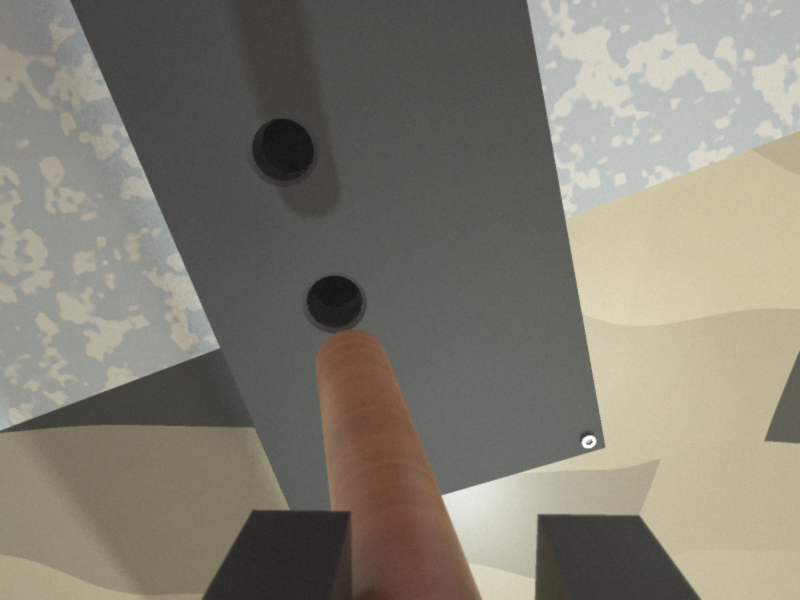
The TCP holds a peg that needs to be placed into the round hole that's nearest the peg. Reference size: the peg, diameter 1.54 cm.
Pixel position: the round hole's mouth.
(334, 303)

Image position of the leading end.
(350, 358)

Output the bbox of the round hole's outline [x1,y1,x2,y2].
[306, 276, 362, 329]

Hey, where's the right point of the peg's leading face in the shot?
(375, 357)

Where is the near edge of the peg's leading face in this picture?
(350, 334)

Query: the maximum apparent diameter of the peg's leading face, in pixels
52 px

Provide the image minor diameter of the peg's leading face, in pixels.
46 px

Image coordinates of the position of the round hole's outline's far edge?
(334, 329)

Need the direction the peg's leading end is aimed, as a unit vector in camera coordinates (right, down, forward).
[-0.19, -0.33, 0.93]

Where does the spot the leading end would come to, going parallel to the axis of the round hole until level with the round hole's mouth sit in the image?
(349, 302)

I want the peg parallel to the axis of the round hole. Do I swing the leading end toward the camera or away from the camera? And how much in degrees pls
0°

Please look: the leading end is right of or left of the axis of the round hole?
Right

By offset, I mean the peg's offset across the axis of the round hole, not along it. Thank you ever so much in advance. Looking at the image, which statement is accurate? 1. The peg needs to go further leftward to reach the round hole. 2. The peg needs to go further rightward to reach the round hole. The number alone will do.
1

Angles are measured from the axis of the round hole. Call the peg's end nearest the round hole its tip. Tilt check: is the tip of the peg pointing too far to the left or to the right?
left

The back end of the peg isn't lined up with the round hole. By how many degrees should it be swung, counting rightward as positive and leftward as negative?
-5°
